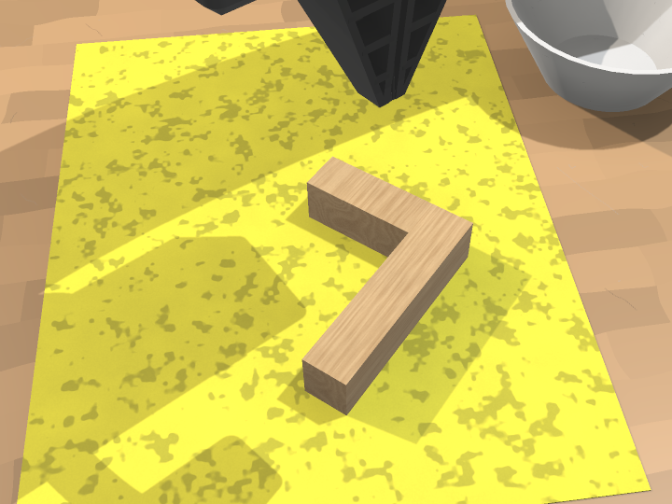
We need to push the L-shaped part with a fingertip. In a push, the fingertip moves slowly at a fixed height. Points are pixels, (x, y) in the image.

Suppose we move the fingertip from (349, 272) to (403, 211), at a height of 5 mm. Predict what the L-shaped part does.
It slides, and turns clockwise by about 20° (seen from above).
